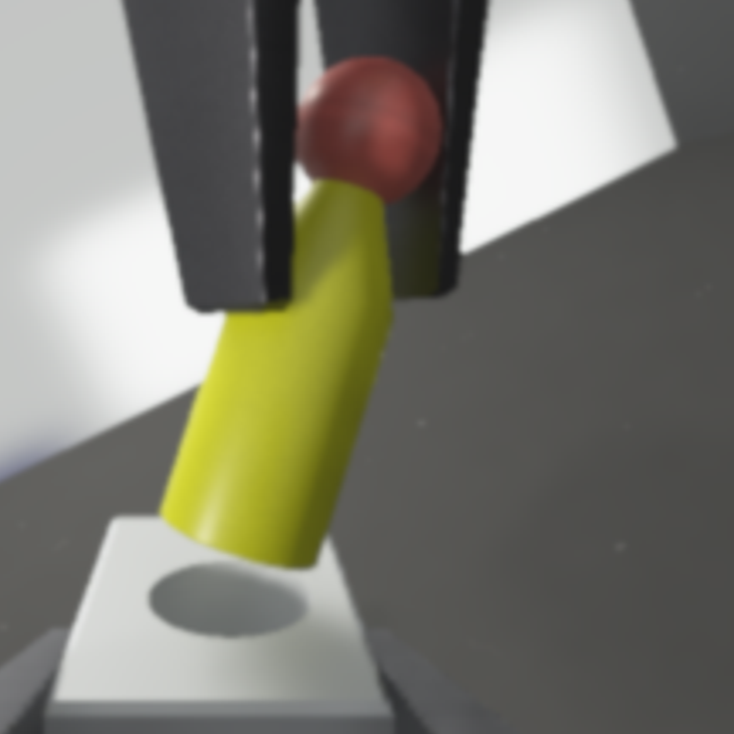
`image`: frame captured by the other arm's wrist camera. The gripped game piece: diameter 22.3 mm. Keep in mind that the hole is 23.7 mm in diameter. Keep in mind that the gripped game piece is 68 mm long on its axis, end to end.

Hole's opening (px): [229, 595]
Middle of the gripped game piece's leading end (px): [237, 541]
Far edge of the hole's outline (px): [229, 560]
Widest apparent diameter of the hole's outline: 165 px
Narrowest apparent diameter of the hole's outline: 77 px
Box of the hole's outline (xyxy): [147, 561, 312, 637]
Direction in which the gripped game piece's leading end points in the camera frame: [-0.30, 0.95, -0.03]
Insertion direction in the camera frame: [0.00, 0.99, 0.17]
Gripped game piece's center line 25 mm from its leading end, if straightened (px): [238, 359]
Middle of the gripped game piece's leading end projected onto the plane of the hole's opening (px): [237, 611]
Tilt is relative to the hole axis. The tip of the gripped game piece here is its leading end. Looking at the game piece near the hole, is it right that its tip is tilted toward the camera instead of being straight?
Yes
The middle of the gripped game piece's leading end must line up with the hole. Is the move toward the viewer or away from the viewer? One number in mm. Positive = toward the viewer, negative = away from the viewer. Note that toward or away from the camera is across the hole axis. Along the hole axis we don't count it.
-4.8
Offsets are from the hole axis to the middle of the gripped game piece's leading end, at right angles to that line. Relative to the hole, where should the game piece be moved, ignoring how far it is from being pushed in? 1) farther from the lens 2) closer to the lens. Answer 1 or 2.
1
